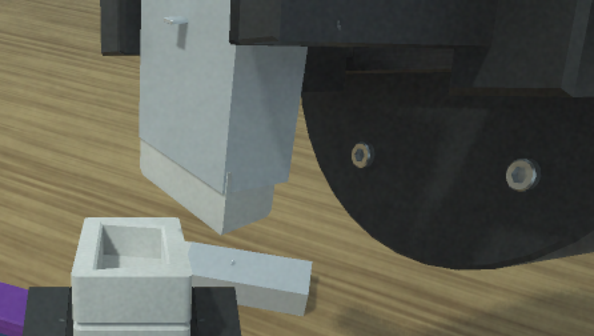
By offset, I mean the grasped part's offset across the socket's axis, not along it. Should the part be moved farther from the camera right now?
Yes

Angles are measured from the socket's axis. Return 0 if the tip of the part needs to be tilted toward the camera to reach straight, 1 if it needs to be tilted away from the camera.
0

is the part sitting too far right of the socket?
yes

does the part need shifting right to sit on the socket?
no

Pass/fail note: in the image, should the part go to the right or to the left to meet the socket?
To the left

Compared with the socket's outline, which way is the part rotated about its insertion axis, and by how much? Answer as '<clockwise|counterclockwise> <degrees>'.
counterclockwise 26

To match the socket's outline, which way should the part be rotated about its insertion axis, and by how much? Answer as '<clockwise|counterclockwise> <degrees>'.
clockwise 26
